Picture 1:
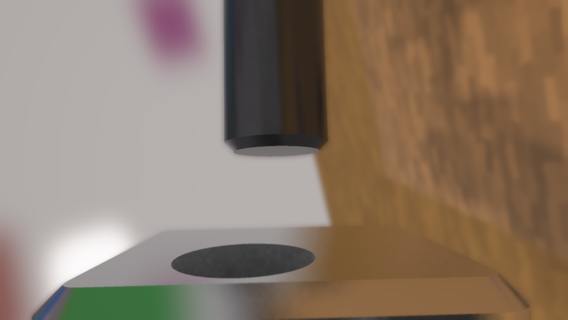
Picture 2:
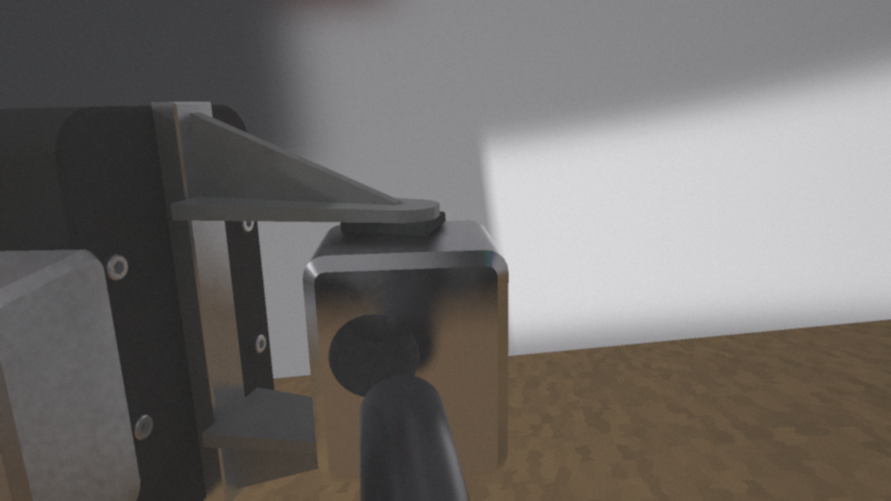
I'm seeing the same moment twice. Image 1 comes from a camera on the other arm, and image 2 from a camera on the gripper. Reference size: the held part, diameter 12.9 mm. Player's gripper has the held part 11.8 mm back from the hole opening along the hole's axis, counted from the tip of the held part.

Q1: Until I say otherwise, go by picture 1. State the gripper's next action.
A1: Tilt the held part's tail end 5 degrees closer to the camera, pivoting on its tip. Shift the held part 4.0 mm left and 4.4 mm closer to the camera. Then push it straight in.
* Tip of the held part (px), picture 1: (276,152)
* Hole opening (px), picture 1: (244,257)
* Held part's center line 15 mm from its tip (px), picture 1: (274,35)
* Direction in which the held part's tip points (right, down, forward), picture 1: [0.02, 0.99, -0.11]
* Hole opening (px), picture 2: (374,356)
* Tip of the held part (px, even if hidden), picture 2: (401,410)
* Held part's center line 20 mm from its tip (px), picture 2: (413,493)
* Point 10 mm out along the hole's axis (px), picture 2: (370,384)
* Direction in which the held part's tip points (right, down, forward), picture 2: [-0.14, -0.24, 0.96]
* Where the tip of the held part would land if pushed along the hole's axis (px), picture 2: (401,375)
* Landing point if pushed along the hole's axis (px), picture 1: (278,248)
